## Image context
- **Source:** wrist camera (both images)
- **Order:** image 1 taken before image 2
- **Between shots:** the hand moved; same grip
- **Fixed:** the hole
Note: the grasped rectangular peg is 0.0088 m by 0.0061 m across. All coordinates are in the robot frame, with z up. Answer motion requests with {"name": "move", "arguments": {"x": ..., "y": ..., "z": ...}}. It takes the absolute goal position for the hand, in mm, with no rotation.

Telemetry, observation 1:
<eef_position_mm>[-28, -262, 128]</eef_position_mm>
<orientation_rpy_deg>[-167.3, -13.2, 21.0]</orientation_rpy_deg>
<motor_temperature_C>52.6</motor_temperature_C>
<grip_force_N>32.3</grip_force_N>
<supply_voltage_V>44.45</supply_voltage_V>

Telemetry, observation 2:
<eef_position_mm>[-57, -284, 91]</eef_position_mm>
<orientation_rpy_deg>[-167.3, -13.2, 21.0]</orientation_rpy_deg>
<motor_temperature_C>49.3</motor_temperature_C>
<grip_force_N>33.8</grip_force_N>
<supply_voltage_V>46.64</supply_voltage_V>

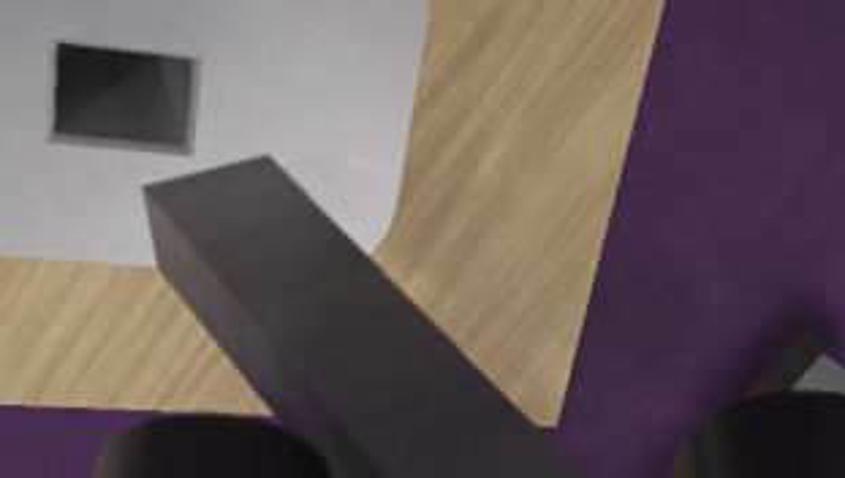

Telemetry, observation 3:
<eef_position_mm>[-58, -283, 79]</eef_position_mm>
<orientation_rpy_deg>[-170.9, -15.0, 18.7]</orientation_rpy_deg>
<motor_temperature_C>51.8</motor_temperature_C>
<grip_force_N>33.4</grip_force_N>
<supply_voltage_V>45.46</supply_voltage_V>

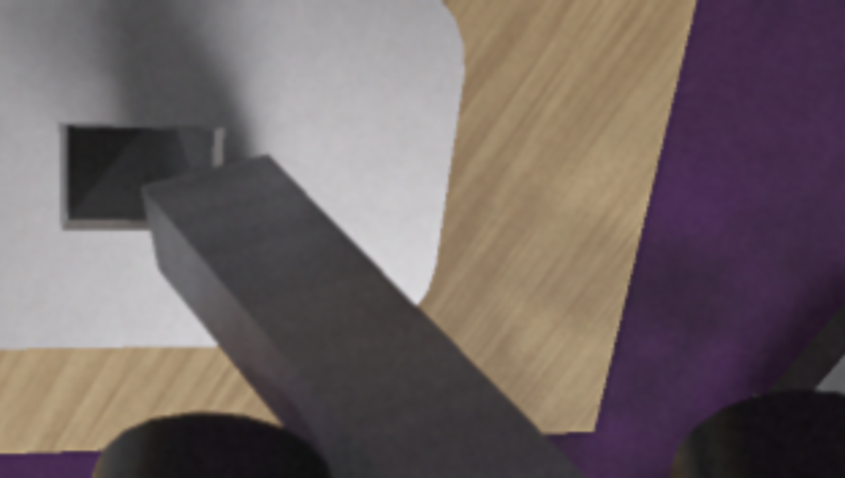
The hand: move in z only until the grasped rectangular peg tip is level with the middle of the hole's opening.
{"name": "move", "arguments": {"x": -58, "y": -283, "z": 77}}
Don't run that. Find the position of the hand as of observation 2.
[-57, -284, 91]
